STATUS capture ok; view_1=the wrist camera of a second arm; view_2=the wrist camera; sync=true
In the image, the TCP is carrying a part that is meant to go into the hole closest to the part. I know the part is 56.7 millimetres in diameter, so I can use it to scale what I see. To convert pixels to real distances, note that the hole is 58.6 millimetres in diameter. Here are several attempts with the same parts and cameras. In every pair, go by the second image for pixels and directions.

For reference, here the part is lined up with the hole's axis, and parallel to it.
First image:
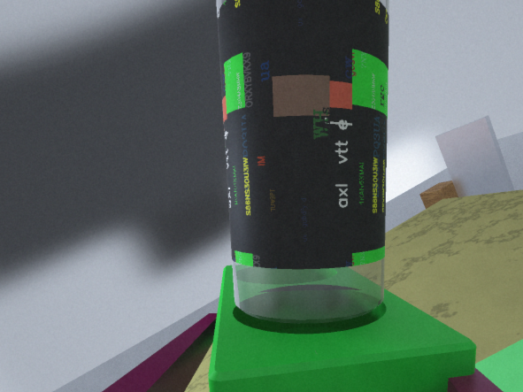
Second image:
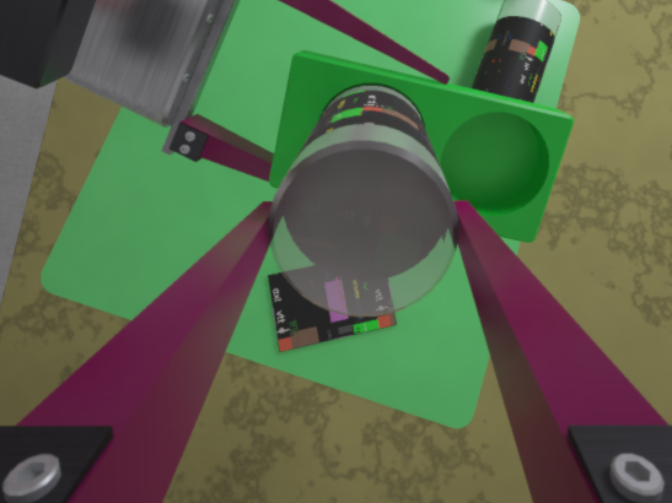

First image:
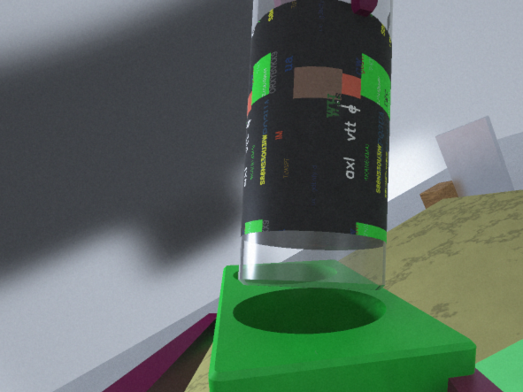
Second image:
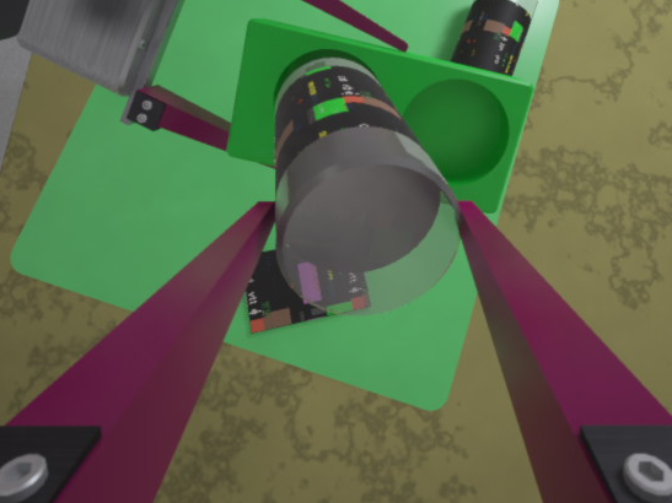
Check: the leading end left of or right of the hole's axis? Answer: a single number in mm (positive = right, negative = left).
2
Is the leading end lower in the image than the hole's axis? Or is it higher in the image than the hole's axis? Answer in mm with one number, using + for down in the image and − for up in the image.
2
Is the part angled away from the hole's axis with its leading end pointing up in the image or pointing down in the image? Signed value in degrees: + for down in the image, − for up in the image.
-9
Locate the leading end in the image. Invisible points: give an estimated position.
[331, 111]
